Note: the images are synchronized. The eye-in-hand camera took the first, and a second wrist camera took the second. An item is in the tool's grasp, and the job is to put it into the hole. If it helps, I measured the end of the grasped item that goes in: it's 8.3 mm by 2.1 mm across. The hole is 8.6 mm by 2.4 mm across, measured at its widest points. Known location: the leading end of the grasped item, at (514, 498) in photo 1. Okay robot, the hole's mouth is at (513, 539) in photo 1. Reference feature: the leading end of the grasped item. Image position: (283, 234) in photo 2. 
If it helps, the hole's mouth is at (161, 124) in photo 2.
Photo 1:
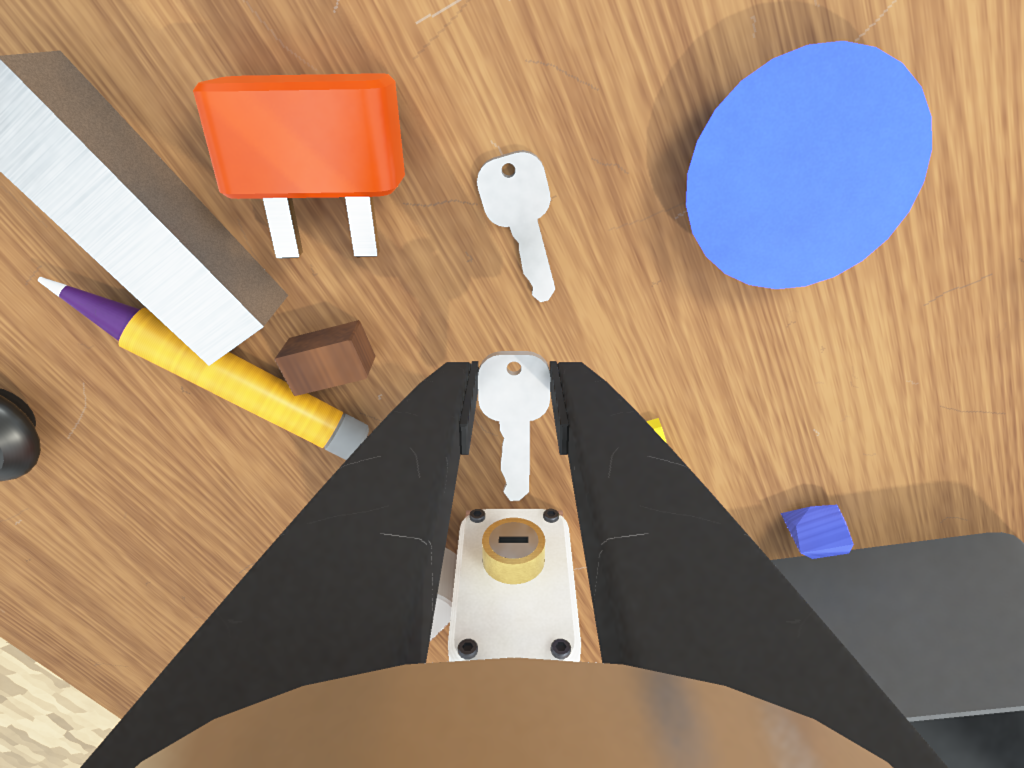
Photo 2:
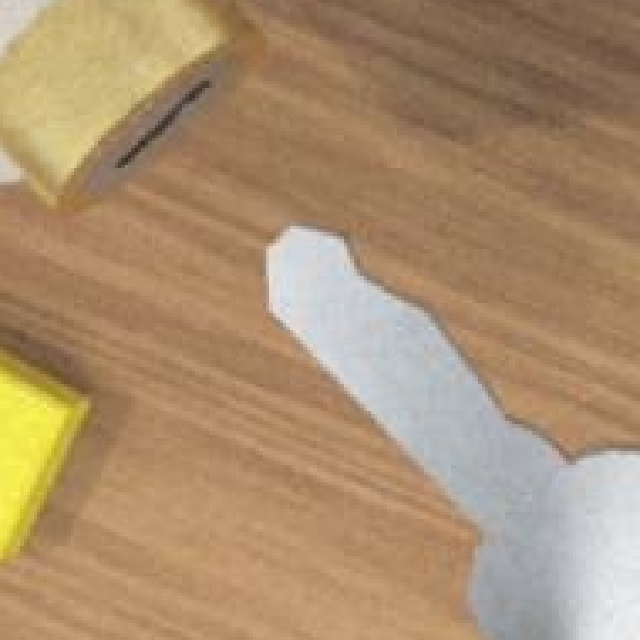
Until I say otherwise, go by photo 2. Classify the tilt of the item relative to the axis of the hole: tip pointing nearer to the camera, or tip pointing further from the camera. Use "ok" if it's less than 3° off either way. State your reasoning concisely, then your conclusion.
If it were straight, the item would be seen about 82° from end-on
It's seen about 91° from end-on
Its tail end leans 91 - 82 = 9° further from the camera, so its tip points nearer to the camera
Final answer: nearer
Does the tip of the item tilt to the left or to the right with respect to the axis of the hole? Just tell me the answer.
left
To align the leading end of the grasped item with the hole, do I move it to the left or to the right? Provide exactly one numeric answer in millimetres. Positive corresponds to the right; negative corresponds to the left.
-1.4
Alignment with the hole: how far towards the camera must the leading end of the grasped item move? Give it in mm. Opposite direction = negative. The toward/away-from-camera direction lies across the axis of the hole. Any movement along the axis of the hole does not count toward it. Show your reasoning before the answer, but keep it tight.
Photo 2: tip at (283, 234), hole at (161, 124)
Photo 1: tip at (514, 498), hole at (513, 539)
Let g be the gap along the axis, d the offset away from photo 2's camera, and s the offset to the right in photo 2
s ≈ 1.4 mm
In photo 2 it looks 10.9 mm out along the axis: 0.98 g + 0.21 d = 10.9
In photo 1 it looks 11.6 mm out along the axis: 0.7 g + 0.69 d + 0.18 s = 11.6
Solving: g = 9.7 mm, d = 6.6 mm
Final answer: 6.6
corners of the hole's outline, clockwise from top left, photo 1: (498, 536), (528, 536), (528, 542), (498, 543)
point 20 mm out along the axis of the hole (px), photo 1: (513, 486)
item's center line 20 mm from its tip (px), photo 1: (514, 436)
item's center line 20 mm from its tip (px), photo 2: (477, 440)
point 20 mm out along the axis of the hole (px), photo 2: (360, 353)
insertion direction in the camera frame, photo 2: [-0.65, -0.75, -0.10]
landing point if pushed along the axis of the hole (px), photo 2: (190, 127)
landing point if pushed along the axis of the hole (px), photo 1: (514, 523)
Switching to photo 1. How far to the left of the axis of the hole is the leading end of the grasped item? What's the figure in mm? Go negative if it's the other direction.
-0.3
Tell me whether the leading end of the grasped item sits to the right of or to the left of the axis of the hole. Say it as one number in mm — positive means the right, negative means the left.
0.3
